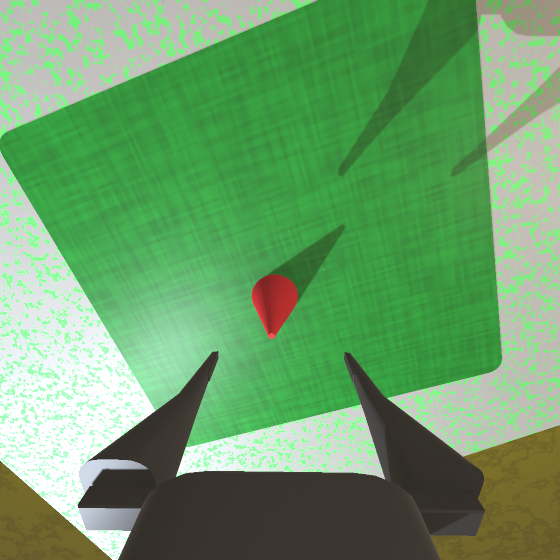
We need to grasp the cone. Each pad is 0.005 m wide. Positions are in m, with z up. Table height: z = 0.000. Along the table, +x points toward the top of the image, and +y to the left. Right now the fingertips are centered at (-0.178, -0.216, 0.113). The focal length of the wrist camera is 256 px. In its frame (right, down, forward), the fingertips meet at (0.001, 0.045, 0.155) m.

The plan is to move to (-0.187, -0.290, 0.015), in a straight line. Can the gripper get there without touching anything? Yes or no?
No

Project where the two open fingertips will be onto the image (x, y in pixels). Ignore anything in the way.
(319, 304) and (397, 304)

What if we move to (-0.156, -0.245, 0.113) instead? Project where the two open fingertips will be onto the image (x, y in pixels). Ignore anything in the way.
(266, 321) and (398, 322)

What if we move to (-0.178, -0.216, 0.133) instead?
(209, 376) and (352, 378)
